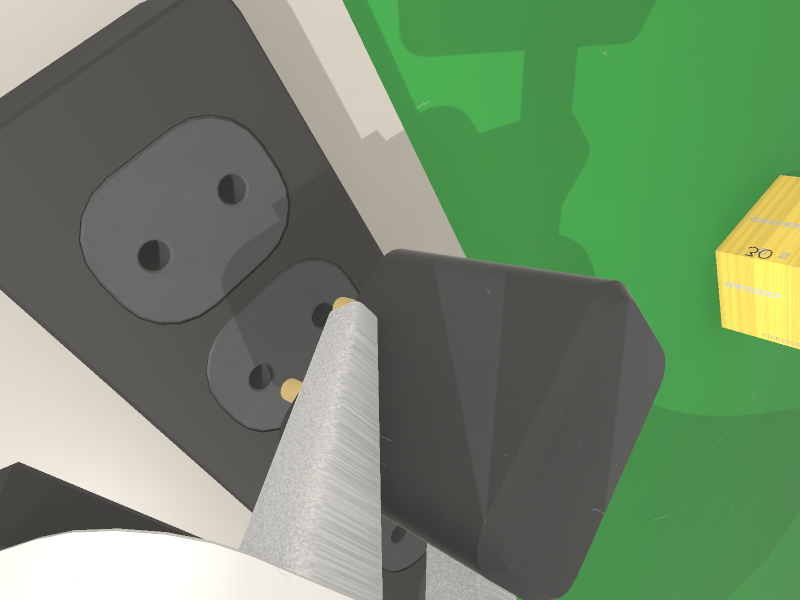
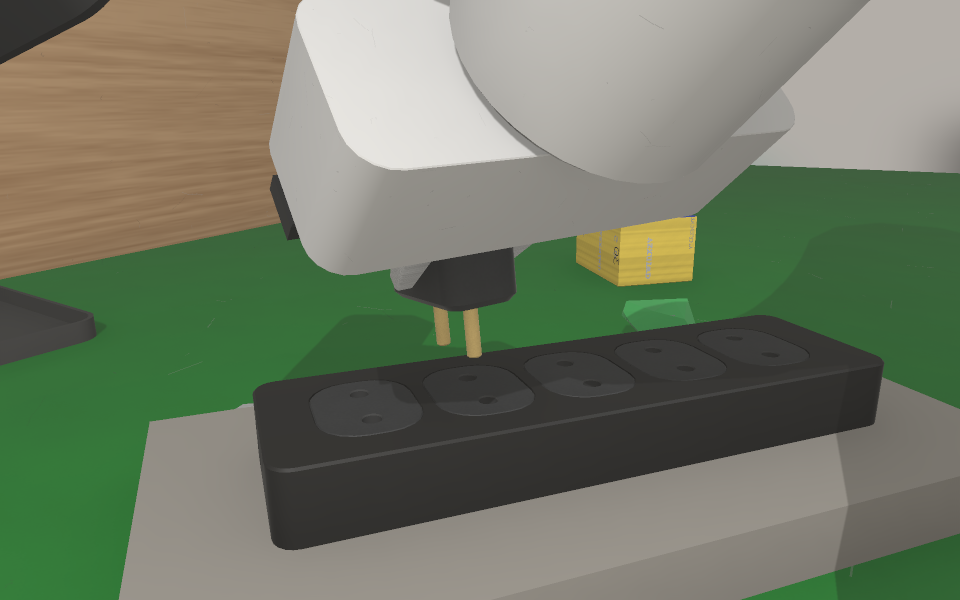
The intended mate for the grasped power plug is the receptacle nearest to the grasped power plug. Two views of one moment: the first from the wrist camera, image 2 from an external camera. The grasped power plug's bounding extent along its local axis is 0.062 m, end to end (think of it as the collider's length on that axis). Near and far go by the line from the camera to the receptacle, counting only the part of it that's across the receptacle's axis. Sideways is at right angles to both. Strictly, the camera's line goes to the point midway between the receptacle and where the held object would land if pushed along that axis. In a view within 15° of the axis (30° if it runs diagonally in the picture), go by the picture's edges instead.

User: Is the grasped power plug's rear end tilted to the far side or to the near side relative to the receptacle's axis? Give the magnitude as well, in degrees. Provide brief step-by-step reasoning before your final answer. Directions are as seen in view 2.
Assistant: If it were straight, the grasped power plug would be seen about 70° from end-on
It's seen about 74° from end-on
Its rear end leans 74 - 70 = 4° to the far side, so its tip points to the near side
Answer: 4° to the far side
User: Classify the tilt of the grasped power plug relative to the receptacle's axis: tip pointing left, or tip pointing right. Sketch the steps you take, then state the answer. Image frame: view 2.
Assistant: Tip at (458, 350)
20 mm back along its center line: (452, 286)
If it were straight, that would be at (457, 287)
The difference has a component of 5.2 px left
At about 3.33 px/mm, that's 5.2 / 3.33 = 1.6 mm
Its rear end leans asin(1.6 / 20) = 5° that way, so its tip points right
Answer: Right
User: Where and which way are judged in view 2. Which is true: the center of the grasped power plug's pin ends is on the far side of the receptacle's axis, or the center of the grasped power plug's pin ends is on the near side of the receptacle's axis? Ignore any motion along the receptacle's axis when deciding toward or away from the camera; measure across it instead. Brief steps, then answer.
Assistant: View 2: tip at (458, 350), receptacle at (477, 388)
View 1: tip at (314, 347), receptacle at (293, 345)
Let g be the gap along the axis, d the offset away from view 2's camera, and s the offset to the right in view 2
s ≈ -5.6 mm
In view 2 it looks 11.6 mm out along the axis: 0.92 g + 0.39 d + 0.01 s = 11.6
In view 1 it looks -1.9 mm across the axis (down is positive): -0.81 d + 0.59 s = -1.9
Solving: g = 13.4 mm, d = -1.7 mm
Answer: Near side
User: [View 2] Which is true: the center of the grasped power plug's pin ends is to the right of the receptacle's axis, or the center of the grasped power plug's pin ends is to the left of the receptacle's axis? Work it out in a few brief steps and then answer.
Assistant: Tip at (458, 350), receptacle at (477, 388)
Gap along the axis ≈ 13.4 mm
Pushed straight in, it lands at (459, 390)
Its miss has a component of 17.8 px left
Scale that way ≈ 3.18 px/mm
Offset = 17.8 / 3.18 = 5.6 mm
Answer: Left
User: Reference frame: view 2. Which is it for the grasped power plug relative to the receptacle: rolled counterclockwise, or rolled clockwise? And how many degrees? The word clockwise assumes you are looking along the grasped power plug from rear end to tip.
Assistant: 11° counterclockwise
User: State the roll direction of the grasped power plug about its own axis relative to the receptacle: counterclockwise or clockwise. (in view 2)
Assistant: Counterclockwise
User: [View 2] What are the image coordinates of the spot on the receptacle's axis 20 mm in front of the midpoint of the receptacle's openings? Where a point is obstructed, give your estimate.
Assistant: (476, 327)
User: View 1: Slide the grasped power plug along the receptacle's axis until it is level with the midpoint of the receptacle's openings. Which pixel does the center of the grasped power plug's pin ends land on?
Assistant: (280, 327)
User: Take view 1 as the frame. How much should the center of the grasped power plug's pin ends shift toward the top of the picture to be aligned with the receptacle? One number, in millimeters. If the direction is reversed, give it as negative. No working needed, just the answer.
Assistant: -1.9
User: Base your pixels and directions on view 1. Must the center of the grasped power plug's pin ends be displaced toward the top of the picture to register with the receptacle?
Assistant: No
